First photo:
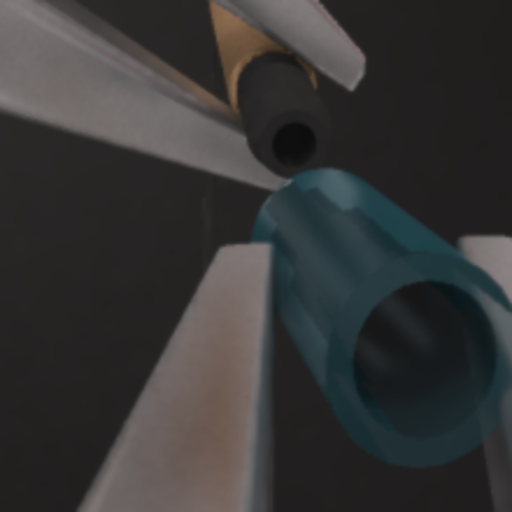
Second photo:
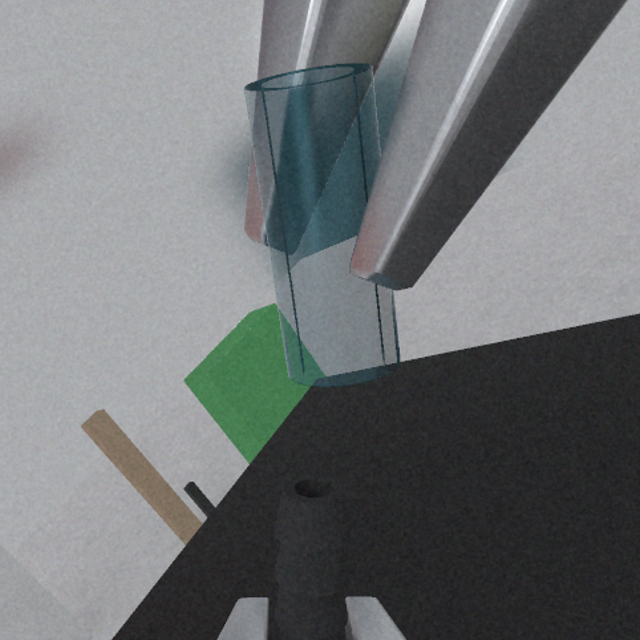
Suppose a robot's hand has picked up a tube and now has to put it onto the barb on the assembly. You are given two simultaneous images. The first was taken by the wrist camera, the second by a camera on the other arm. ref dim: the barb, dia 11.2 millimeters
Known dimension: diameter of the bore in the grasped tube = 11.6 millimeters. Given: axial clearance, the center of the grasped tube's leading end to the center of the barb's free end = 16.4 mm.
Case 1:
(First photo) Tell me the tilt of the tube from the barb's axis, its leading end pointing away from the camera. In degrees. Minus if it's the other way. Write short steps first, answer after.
Leading end at [322, 241]
30 mm back along its center line: [398, 327]
If it were straight, that would be at [371, 377]
The difference has a component of 33.1 px towards the camera
At about 11.49 px/mm, that's 33.1 / 11.49 = 2.9 mm
Its back end leans asin(2.9 / 30) = 6° that way, so its leading end points away from the camera
Answer: 6

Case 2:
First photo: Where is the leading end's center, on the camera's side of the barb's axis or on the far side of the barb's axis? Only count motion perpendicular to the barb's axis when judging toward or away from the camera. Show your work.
The first photo: leading end at [322, 241], barb at [294, 144]
The second photo: leading end at [343, 368], barb at [313, 488]
Let g be the gap along the axis, d the offset away from the first photo's camera, and s the offset to the right in the first photo
s ≈ -0.9 mm
In the first photo it looks 10.8 mm out along the axis: 0.3 g + 0.95 d + 0.01 s = 10.8
In the second photo it looks 16.8 mm out along the axis: 0.89 g + 0.39 d + 0.23 s = 16.8
Solving: g = 16.4 mm, d = 6.2 mm
Answer: far side

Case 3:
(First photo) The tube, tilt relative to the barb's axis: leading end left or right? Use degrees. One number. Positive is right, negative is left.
-7
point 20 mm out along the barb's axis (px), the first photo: [315, 198]
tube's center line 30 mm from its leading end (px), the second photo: [315, 144]
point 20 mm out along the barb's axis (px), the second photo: [316, 352]
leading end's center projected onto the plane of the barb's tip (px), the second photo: [340, 474]
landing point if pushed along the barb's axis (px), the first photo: [304, 192]
